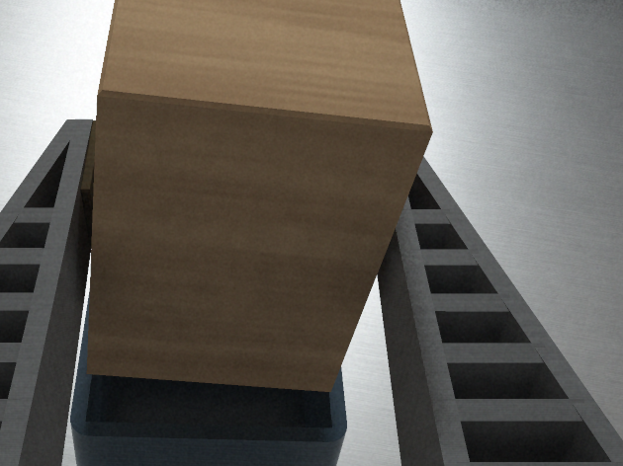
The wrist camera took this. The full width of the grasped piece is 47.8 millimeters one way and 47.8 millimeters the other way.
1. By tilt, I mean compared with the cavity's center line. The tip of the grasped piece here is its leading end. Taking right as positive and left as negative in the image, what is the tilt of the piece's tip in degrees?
-5°
